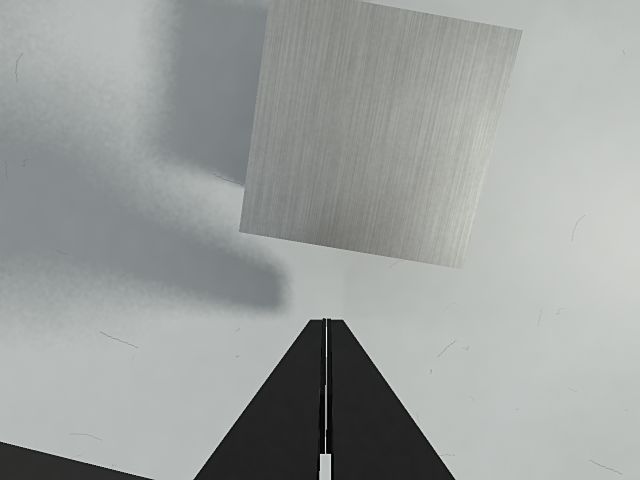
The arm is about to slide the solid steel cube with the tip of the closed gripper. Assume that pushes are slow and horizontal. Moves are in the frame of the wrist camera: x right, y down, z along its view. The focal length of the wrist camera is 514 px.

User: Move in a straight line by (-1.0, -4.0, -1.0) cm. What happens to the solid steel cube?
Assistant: It slides, and turns clockwise by about 20° (seen from above).
